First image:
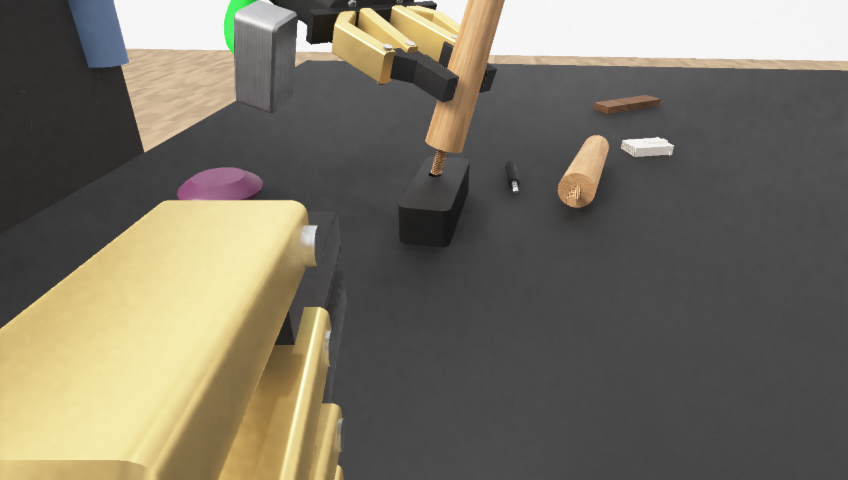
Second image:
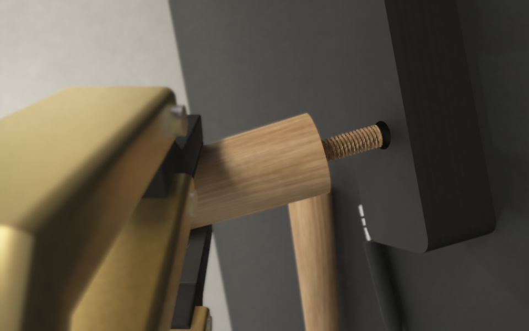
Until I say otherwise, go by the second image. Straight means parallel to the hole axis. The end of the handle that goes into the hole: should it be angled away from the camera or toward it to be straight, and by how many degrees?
Away from the camera, 14°
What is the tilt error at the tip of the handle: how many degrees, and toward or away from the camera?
14° toward the camera
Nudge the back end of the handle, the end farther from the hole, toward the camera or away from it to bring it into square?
Toward the camera
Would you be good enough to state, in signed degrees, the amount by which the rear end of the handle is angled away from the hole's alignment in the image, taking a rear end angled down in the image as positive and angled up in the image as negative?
+6°
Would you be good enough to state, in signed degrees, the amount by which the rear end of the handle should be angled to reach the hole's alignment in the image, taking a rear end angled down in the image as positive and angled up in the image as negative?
-6°
